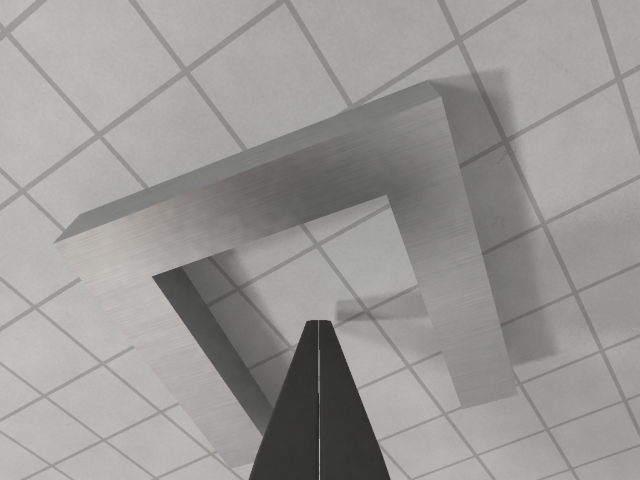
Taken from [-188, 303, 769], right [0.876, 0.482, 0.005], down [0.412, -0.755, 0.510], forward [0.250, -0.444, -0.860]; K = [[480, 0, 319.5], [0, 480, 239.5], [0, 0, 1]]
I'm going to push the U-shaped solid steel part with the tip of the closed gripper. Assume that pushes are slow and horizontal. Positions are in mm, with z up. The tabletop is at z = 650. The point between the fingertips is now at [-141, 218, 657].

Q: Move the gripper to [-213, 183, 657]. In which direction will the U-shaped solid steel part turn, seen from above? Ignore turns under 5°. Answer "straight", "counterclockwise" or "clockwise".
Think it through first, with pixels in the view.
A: The push goes from [318, 328] to [53, 318].
In the view, it goes mostly left.
The center of mass is at [297, 284].
The push's line passes below the center of mass.
Pushing left, below the center of mass, turns it clockwise.
Answer: clockwise
